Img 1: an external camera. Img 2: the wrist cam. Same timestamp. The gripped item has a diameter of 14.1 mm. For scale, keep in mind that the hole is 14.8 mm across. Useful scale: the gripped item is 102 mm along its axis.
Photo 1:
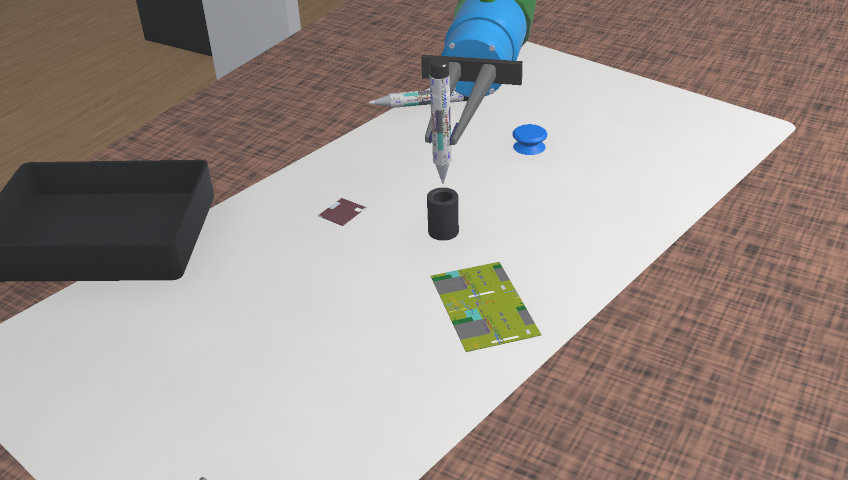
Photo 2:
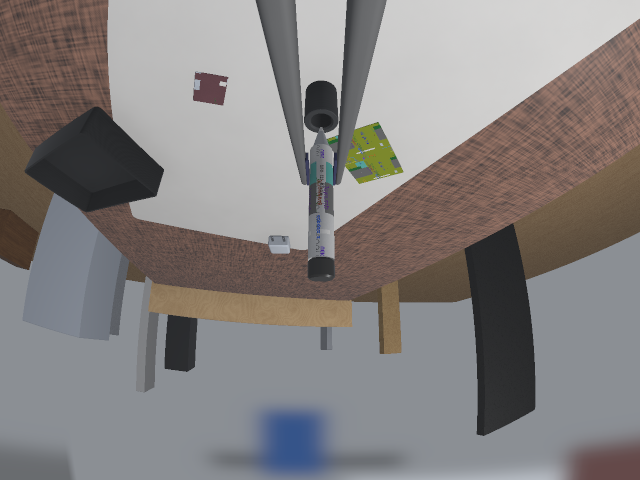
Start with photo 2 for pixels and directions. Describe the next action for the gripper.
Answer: Shift the gripped item 0.004 m away from the camera. Then guide it straight in.
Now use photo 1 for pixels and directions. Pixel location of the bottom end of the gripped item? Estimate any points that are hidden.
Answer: (443, 183)
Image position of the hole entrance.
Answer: (442, 195)
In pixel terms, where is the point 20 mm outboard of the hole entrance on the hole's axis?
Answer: (441, 173)
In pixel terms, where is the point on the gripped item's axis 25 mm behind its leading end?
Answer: (442, 155)
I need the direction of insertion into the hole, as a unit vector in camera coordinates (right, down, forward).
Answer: [0.03, 0.81, 0.59]
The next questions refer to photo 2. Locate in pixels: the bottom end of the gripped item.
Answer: (321, 127)
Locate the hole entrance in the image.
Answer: (321, 122)
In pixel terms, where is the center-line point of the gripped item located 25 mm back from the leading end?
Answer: (321, 156)
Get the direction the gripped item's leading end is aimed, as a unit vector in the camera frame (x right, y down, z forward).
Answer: [0.00, -0.93, 0.37]
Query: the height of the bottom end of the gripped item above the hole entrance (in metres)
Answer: 0.009
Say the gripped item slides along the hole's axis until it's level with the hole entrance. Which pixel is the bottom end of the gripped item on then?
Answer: (321, 118)
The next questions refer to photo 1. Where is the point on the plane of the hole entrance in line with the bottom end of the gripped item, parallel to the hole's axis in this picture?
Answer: (443, 193)
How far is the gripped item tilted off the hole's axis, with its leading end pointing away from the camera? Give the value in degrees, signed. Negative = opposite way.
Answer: 1
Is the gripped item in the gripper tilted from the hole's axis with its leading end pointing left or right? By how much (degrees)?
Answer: 0°
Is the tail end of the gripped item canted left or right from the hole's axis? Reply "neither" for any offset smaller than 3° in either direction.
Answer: neither
